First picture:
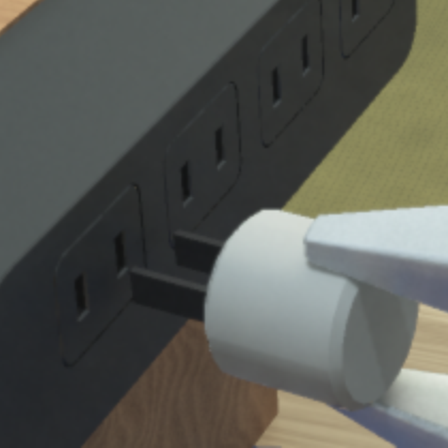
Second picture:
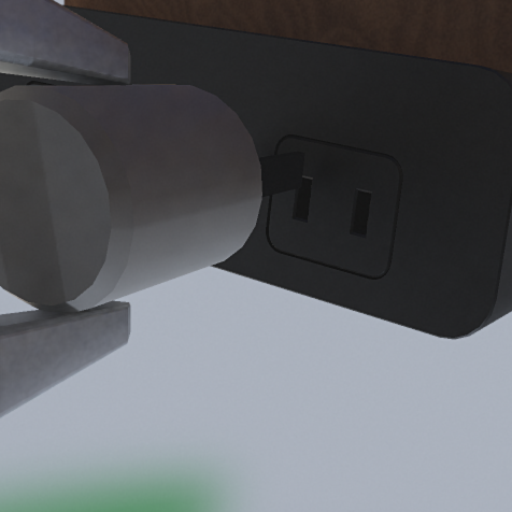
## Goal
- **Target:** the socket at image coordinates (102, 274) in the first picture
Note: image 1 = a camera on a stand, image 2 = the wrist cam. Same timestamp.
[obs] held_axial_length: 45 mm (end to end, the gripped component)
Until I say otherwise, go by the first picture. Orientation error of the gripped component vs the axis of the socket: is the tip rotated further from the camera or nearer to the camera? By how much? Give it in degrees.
7° further
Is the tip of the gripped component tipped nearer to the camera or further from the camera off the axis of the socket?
Further
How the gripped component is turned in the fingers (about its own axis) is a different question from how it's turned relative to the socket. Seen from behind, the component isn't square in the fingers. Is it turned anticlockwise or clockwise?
clockwise
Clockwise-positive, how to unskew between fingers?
-13°
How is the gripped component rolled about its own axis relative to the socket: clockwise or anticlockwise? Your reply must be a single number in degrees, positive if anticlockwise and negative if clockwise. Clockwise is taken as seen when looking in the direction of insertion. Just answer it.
-2
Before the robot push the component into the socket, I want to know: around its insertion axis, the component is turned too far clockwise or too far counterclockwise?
Too far clockwise
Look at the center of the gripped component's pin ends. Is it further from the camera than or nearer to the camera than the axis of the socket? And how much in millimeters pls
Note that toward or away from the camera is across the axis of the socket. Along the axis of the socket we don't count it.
13.1 mm further
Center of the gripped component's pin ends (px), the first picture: (154, 265)
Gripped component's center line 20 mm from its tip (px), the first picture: (252, 291)
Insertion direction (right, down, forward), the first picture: [-0.92, -0.17, 0.36]
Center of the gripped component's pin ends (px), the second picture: (270, 161)
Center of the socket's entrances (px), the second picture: (330, 205)
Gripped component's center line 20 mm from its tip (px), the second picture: (187, 176)
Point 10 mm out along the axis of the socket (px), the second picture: (292, 210)
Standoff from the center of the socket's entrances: 2.5 mm
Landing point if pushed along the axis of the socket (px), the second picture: (280, 161)
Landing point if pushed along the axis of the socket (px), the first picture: (141, 262)
